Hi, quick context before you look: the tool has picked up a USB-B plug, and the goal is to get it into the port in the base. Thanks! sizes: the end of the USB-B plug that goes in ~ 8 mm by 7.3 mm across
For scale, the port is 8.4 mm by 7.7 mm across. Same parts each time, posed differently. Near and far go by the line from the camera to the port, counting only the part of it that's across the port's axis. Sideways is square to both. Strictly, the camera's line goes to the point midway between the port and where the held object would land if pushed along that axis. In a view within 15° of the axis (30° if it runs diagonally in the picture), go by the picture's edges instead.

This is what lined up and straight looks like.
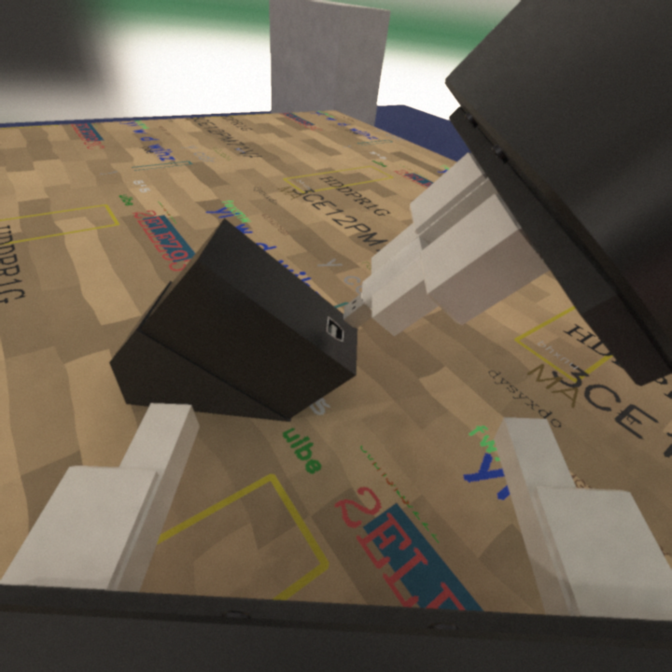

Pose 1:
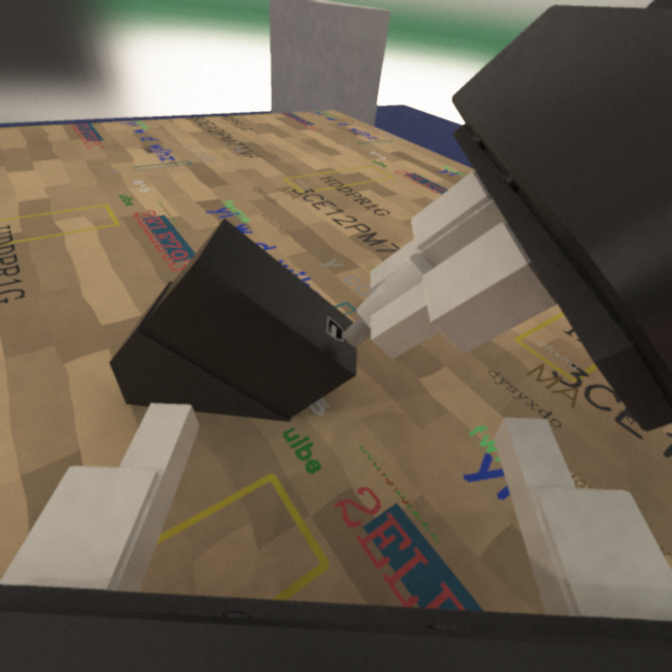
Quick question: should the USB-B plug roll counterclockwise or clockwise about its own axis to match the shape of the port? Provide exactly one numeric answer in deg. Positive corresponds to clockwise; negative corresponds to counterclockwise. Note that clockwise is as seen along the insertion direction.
-29

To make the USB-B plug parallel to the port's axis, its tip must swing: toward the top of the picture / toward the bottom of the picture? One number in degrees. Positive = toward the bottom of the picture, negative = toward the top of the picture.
-6

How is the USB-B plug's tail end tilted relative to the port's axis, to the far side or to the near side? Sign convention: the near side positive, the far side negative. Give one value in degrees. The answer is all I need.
1
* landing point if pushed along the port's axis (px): (341, 346)
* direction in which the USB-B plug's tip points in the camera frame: [-0.61, 0.59, 0.52]

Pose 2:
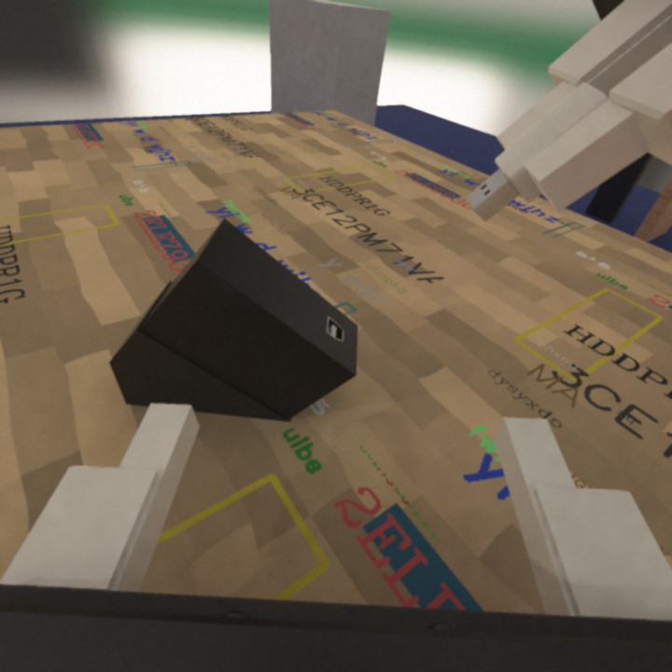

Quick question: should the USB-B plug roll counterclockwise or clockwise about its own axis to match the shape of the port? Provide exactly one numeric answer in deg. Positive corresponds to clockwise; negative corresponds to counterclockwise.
7

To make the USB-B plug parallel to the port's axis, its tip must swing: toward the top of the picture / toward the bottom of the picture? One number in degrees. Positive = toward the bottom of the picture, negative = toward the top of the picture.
-1

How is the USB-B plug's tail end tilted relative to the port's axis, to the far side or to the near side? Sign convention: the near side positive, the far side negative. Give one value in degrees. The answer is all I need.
1
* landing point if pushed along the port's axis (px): (332, 323)
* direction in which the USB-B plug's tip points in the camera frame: [-0.66, 0.53, 0.53]

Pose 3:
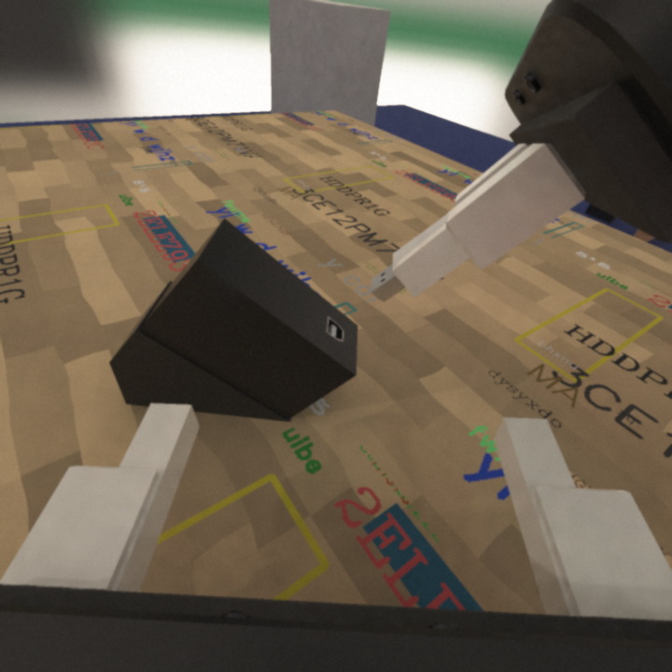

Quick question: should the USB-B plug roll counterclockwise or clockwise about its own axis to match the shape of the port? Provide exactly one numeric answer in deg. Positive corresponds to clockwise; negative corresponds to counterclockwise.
2

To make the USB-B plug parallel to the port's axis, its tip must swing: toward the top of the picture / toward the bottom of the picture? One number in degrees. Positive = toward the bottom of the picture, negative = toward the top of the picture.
3

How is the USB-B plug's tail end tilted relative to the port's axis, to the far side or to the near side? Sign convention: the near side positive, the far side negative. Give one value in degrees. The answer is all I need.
1
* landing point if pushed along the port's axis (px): (336, 323)
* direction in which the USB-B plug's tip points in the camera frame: [-0.71, 0.47, 0.52]

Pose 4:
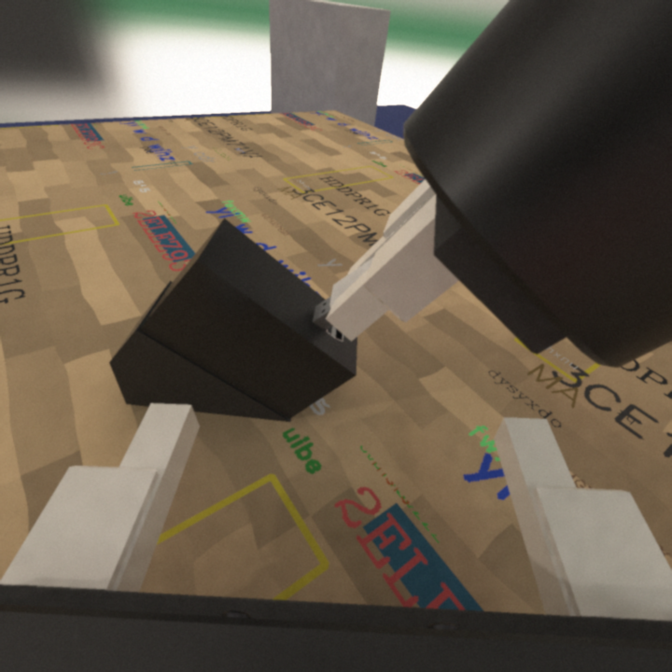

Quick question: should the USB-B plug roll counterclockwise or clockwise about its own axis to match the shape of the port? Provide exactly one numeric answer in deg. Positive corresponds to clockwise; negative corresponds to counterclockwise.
5

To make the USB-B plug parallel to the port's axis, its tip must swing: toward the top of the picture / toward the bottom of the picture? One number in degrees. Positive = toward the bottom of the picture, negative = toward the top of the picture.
6

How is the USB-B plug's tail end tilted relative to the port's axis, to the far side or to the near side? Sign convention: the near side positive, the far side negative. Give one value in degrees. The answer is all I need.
7
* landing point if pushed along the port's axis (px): (319, 320)
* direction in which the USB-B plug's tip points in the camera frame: [-0.70, 0.40, 0.60]

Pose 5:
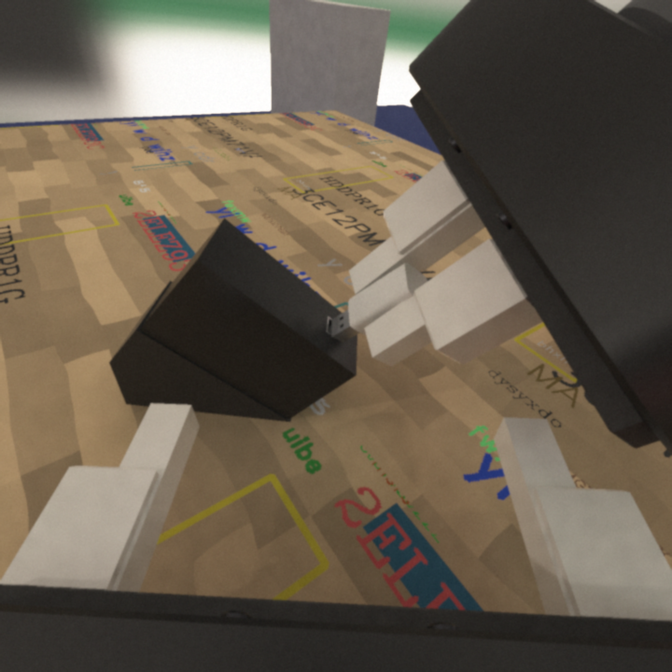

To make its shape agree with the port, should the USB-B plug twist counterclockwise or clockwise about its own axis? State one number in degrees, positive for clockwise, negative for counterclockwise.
14

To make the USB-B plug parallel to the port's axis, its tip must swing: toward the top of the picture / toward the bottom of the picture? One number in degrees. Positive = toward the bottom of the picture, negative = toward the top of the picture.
5

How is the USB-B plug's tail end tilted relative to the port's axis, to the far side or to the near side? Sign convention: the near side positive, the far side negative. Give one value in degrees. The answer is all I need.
8
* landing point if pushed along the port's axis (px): (336, 332)
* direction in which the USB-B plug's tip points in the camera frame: [-0.68, 0.40, 0.62]

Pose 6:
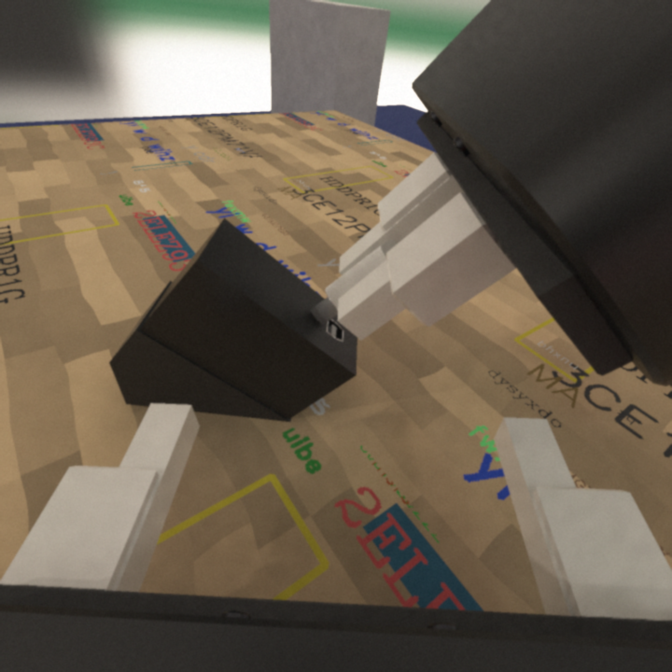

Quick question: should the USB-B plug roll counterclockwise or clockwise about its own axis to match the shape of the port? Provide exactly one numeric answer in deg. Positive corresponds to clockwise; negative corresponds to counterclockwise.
-25

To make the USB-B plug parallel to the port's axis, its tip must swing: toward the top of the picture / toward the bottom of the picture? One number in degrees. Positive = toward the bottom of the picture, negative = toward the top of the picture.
3

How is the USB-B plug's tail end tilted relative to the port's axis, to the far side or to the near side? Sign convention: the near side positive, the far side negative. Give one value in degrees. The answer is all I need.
7
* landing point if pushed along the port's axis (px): (317, 316)
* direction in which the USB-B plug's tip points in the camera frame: [-0.67, 0.43, 0.60]
